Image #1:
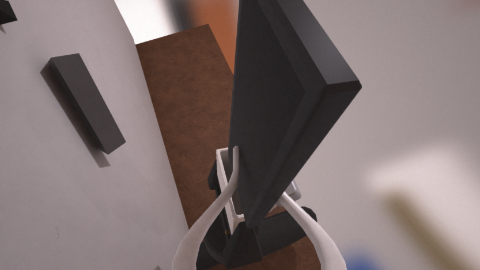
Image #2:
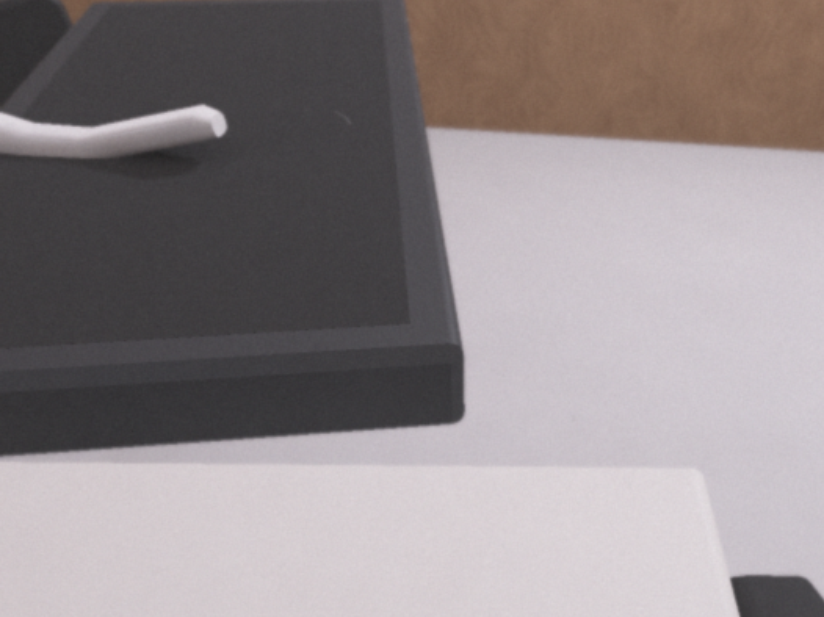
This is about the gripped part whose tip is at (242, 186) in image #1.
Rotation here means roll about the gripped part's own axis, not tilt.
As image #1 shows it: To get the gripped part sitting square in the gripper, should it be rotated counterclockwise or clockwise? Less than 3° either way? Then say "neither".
clockwise
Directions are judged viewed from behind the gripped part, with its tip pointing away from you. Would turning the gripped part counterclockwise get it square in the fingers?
no
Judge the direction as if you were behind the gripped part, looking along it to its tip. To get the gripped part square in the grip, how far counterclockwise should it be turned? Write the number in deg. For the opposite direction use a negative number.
-13
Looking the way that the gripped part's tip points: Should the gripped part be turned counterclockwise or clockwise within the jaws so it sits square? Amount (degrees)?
clockwise, 13°
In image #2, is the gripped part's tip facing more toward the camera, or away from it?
toward
